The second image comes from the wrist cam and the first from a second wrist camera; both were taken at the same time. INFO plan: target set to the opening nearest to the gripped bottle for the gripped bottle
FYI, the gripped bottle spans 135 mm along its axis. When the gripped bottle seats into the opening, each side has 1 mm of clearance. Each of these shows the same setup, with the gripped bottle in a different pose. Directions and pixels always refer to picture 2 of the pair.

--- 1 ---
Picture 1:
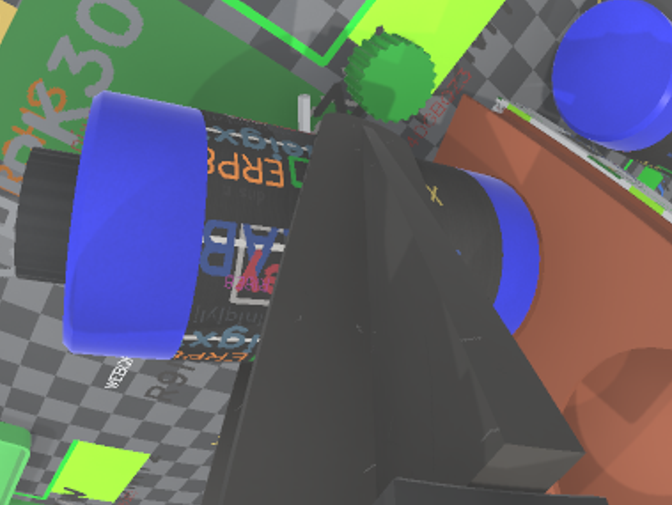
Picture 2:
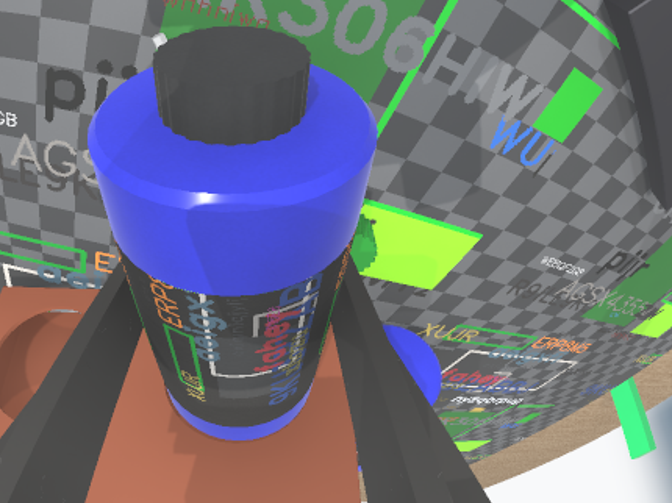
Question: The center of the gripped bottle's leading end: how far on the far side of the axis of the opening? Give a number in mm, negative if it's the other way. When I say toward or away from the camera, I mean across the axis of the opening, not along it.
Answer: -0.7
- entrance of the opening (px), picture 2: (237, 372)
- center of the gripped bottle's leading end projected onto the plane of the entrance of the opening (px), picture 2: (239, 373)
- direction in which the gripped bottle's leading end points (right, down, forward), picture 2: [-0.03, 0.67, 0.75]
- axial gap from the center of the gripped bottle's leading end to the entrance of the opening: 0.9 mm

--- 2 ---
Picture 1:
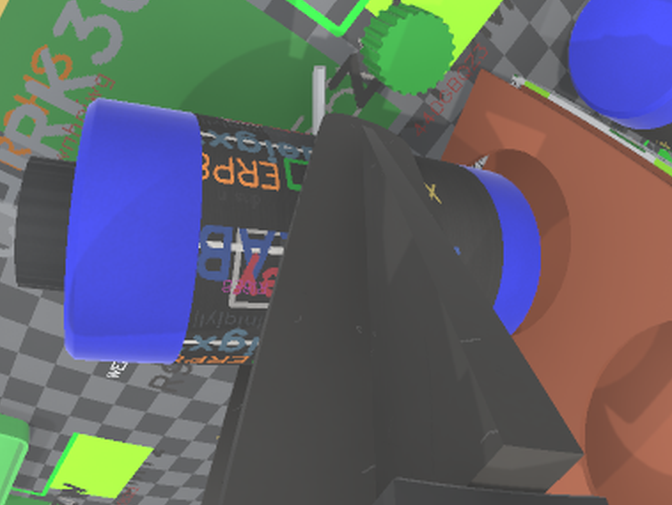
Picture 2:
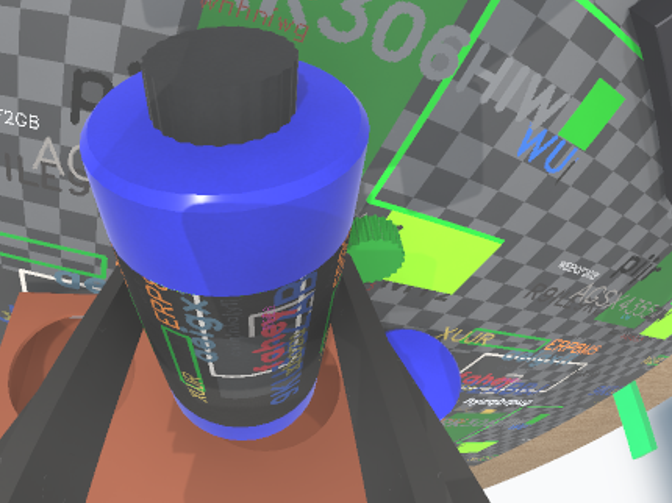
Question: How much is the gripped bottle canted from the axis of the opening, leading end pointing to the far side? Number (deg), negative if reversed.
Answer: 0
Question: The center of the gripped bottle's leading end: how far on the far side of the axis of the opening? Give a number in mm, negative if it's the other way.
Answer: 2.9
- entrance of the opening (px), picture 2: (265, 379)
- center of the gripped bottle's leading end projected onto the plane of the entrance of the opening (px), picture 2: (243, 374)
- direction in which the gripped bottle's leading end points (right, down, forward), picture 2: [0.00, 0.66, 0.75]
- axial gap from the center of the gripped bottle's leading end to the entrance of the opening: 1.3 mm

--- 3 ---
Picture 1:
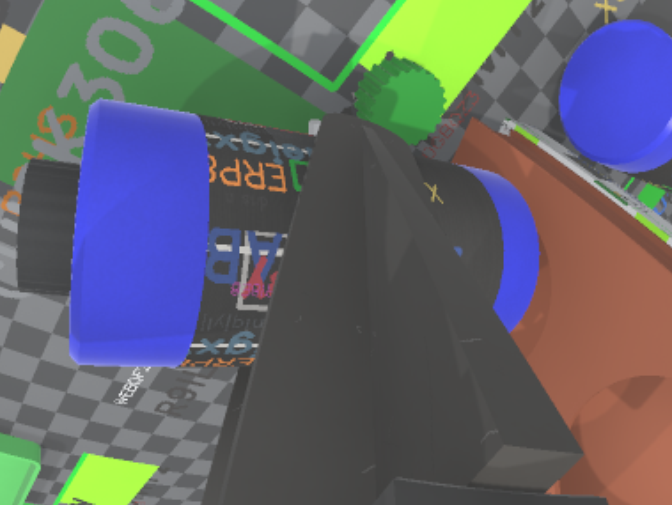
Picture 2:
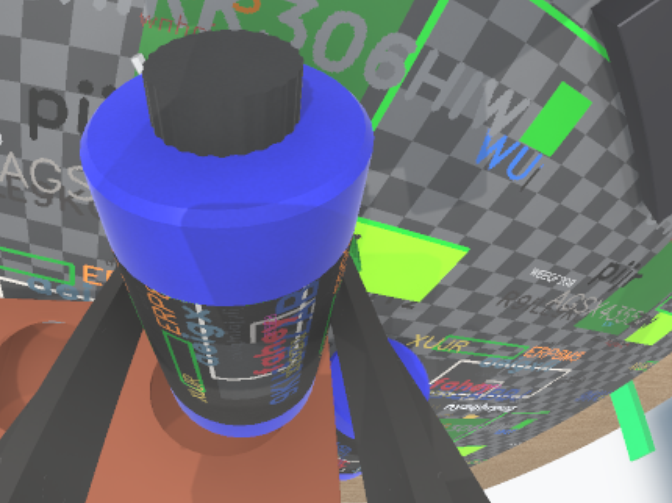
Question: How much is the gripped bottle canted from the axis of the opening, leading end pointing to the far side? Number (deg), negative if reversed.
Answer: 2
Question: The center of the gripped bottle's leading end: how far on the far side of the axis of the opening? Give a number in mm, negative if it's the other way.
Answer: 3.9
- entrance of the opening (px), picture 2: (221, 385)
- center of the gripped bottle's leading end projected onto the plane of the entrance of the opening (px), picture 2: (242, 375)
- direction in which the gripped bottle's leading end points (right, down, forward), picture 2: [-0.01, 0.64, 0.77]
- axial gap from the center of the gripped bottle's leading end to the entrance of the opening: 5.4 mm

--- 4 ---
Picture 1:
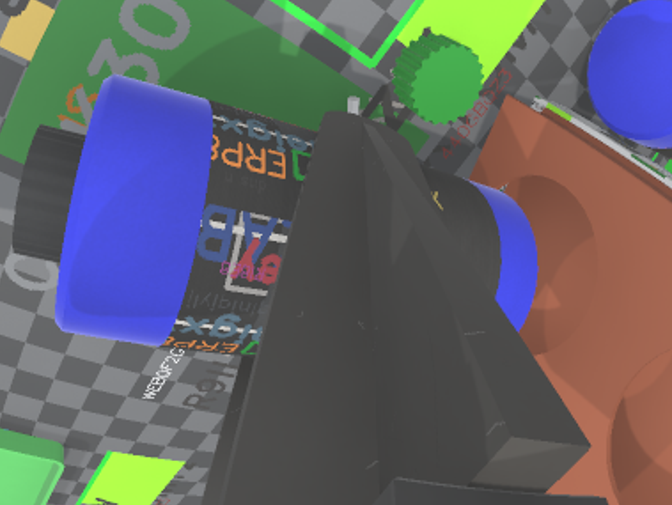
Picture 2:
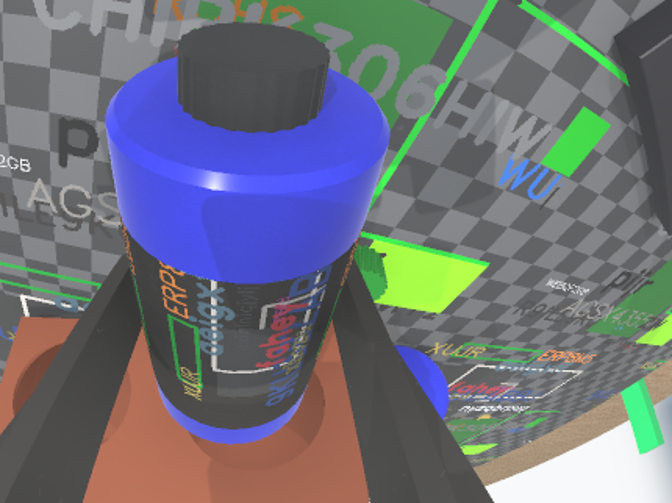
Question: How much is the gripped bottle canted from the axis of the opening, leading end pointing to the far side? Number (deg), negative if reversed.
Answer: -2
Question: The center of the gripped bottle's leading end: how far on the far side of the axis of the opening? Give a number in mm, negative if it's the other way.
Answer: 6.4
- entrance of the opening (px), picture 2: (253, 402)
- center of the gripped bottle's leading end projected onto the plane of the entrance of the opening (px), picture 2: (234, 391)
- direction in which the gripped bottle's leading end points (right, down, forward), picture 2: [-0.08, 0.69, 0.72]
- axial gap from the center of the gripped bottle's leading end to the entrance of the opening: 16.3 mm

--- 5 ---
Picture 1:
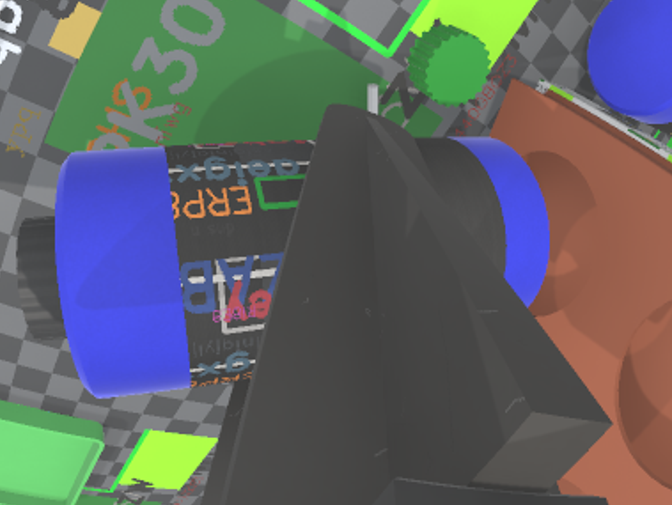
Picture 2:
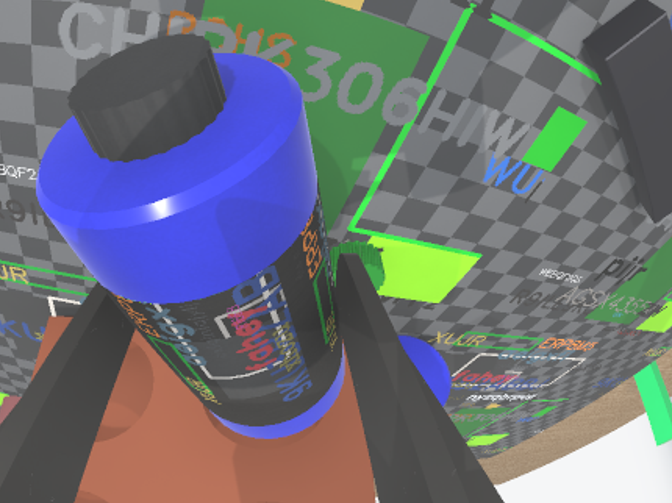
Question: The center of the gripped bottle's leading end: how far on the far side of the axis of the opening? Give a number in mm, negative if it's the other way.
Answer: -5.8
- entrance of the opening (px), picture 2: (265, 387)
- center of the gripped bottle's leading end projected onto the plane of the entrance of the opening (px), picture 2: (274, 397)
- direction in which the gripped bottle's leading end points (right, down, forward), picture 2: [0.21, 0.64, 0.74]
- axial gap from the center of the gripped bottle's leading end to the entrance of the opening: 30.2 mm
